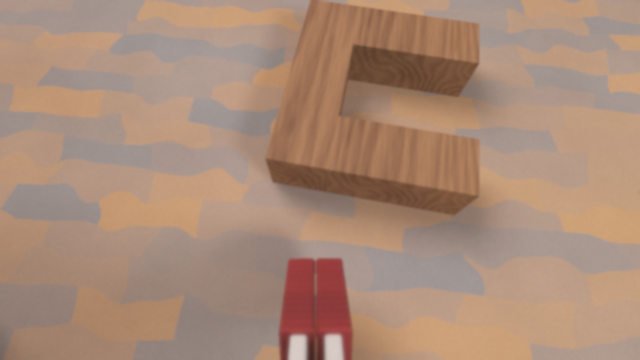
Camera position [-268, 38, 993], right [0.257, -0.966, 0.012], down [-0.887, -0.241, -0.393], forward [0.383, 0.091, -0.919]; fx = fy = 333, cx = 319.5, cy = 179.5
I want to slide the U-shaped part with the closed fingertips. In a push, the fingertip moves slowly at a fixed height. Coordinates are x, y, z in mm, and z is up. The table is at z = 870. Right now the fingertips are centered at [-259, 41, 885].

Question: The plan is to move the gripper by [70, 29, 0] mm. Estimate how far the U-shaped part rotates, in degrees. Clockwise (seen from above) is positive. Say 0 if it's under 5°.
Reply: 29
